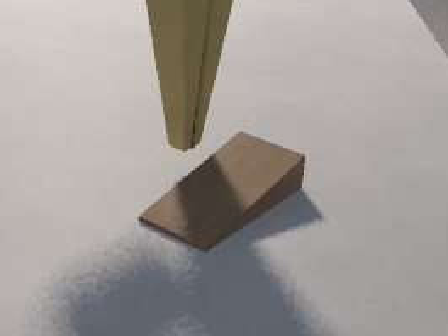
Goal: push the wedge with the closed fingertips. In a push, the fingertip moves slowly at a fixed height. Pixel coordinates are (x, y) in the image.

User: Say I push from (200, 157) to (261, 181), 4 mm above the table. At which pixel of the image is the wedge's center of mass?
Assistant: (236, 185)

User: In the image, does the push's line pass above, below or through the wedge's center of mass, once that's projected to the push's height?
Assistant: Above it

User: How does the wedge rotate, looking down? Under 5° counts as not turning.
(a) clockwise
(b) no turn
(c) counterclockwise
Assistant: a
